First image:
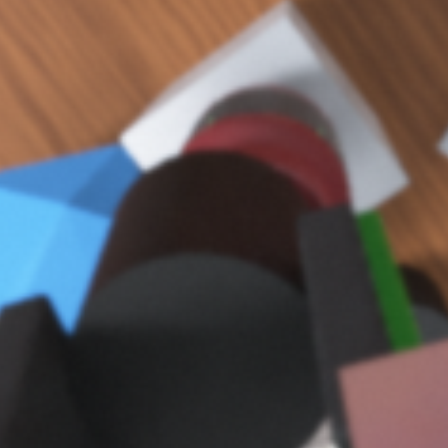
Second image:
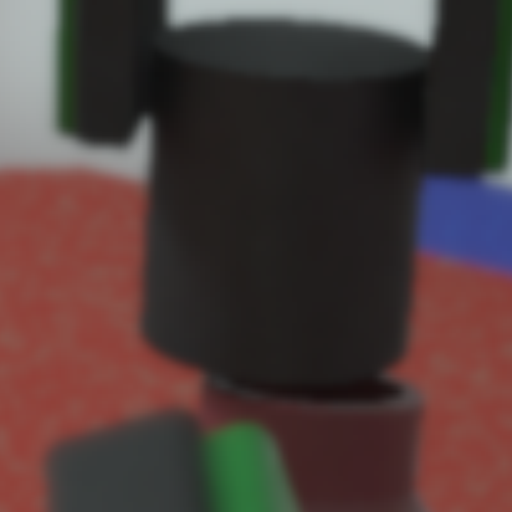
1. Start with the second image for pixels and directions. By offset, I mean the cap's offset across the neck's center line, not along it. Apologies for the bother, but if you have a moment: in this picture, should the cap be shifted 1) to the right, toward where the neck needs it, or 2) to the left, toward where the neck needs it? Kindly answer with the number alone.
1

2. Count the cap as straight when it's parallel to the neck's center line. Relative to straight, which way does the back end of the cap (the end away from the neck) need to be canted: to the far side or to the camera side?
Far side

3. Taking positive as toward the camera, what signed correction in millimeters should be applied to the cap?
+3 mm

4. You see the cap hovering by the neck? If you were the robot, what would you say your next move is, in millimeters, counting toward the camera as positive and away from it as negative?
+3 mm

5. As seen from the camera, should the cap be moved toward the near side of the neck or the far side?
near
